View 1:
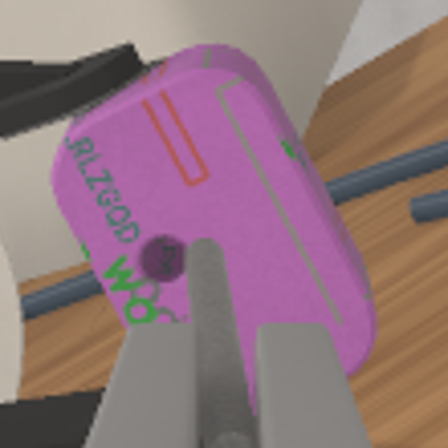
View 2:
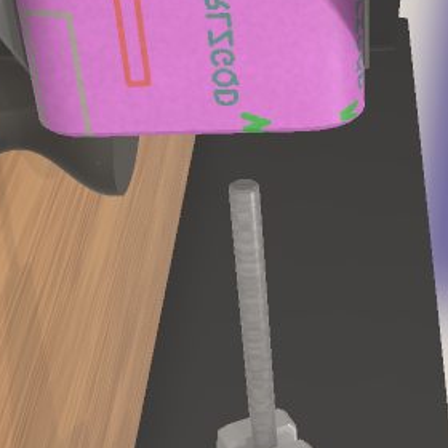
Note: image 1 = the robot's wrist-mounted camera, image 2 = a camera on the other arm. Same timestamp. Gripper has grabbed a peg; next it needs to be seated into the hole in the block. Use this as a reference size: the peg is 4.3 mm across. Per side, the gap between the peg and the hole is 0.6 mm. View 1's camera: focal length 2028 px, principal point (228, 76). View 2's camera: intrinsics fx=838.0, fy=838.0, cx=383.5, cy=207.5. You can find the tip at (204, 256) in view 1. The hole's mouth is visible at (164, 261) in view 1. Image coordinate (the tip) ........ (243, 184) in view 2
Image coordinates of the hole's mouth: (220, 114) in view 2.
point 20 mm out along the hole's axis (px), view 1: (155, 311)
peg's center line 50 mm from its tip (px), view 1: (224, 402)
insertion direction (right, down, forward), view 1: [0.02, -0.17, 0.99]
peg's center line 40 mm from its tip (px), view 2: (261, 400)
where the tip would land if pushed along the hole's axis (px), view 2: (236, 99)
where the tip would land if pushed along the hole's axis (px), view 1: (207, 227)
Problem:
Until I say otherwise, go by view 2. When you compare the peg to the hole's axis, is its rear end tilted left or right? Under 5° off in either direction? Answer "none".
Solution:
none
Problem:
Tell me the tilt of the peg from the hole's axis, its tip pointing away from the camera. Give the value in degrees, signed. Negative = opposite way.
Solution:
-4
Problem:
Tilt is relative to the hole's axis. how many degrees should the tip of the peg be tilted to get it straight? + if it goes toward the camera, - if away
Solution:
-4°
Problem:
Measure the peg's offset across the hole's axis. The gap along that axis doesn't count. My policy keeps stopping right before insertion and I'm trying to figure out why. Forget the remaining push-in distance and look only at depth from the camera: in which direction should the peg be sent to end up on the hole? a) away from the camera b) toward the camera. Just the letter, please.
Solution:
b
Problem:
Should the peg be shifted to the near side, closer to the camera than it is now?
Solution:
Yes
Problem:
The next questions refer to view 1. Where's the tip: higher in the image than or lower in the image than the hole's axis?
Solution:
higher
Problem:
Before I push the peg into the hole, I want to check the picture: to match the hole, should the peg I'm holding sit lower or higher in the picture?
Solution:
lower
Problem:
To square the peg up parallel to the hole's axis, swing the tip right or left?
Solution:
right
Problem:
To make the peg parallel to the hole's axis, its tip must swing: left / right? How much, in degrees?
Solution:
right, 4°
